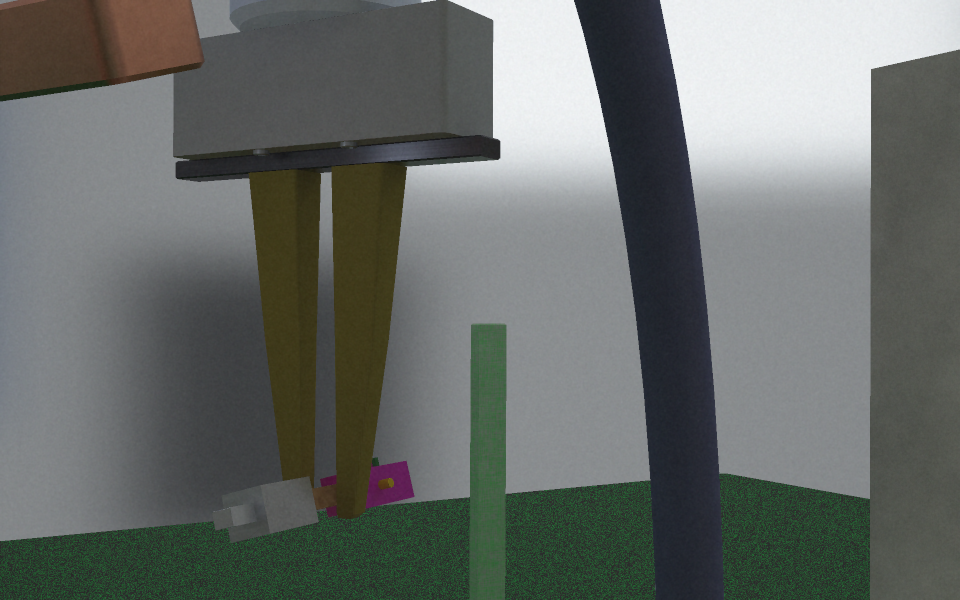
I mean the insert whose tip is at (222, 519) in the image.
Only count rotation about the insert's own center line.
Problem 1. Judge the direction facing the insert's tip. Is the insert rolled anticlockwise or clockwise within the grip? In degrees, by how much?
16° anticlockwise
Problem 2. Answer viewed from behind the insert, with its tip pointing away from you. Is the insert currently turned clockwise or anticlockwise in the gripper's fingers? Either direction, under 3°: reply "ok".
clockwise
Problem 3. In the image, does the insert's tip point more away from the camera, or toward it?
toward
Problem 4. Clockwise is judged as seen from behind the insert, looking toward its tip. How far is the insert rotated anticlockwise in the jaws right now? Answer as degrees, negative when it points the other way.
-16
